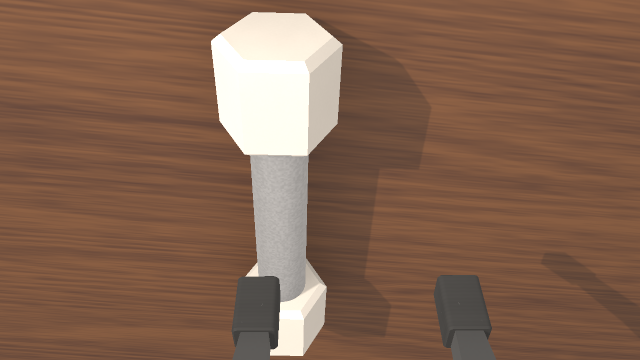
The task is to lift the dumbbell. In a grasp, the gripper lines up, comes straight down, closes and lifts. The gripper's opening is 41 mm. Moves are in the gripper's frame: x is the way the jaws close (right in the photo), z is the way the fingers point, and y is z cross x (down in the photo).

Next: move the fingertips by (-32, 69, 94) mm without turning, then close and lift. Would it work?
Yes

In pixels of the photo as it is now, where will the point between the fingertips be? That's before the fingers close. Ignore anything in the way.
(273, 213)

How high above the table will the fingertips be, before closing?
14 mm

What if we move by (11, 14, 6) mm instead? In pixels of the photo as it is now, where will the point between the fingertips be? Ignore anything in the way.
(393, 298)

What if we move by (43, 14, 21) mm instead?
(492, 256)
